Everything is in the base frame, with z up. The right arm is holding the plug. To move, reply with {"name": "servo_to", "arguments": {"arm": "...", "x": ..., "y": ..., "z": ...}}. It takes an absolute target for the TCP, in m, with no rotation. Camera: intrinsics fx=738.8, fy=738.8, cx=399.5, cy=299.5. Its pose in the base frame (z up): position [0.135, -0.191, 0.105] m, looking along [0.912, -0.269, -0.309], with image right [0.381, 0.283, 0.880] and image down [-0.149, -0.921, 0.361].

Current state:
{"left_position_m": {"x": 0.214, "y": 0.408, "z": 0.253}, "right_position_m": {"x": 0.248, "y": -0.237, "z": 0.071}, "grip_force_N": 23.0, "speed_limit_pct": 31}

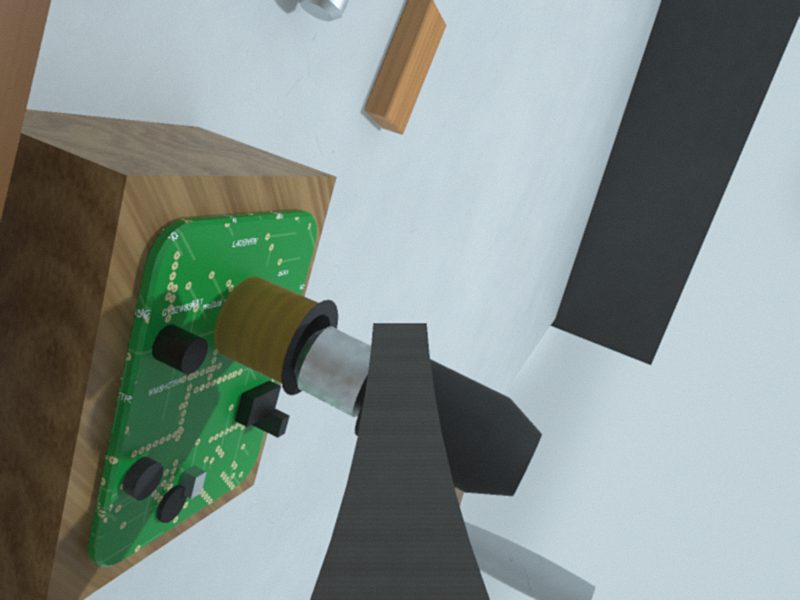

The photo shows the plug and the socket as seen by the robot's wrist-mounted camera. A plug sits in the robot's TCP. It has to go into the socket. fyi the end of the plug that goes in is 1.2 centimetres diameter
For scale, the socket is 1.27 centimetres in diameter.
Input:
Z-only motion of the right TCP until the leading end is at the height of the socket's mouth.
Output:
{"name": "servo_to", "arguments": {"arm": "right", "x": 0.248, "y": -0.237, "z": 0.070}}

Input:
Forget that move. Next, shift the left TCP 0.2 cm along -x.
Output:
{"name": "servo_to", "arguments": {"arm": "left", "x": 0.212, "y": 0.408, "z": 0.253}}
